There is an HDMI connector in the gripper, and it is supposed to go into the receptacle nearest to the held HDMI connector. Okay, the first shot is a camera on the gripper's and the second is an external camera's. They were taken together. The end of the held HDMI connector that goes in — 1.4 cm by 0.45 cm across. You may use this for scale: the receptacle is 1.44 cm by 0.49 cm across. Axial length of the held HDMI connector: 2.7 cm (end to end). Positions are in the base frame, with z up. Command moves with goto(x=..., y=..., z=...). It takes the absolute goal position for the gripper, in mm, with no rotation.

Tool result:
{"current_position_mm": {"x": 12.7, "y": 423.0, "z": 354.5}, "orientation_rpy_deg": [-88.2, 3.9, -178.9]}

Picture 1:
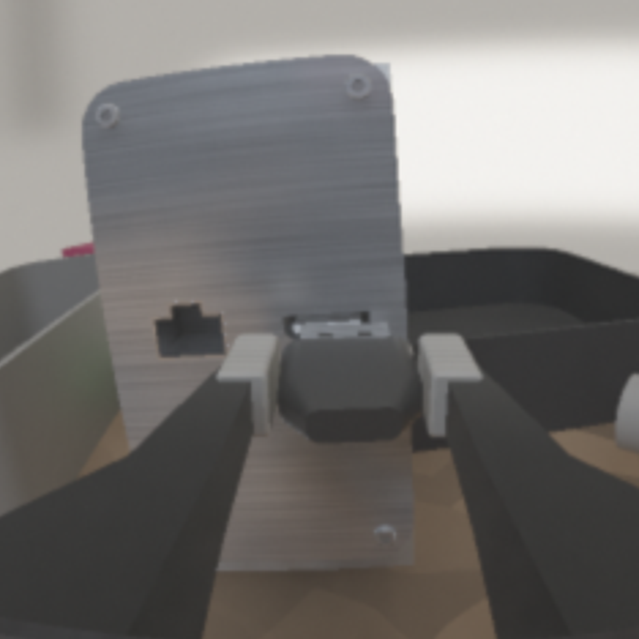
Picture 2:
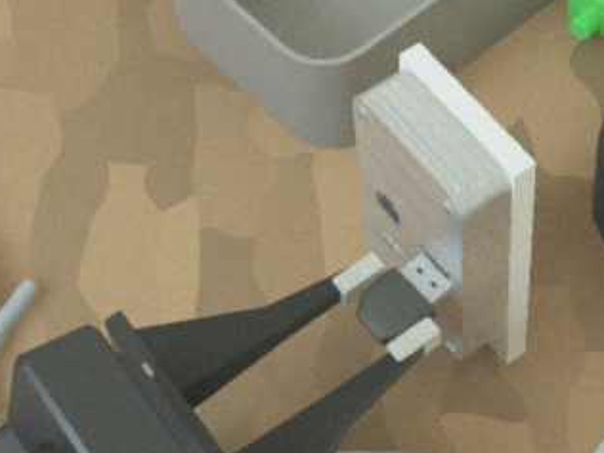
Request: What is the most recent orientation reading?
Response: [-88.2, 3.9, -178.9]
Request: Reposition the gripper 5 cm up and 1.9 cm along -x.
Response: goto(x=-6.3, y=423.0, z=404.5)
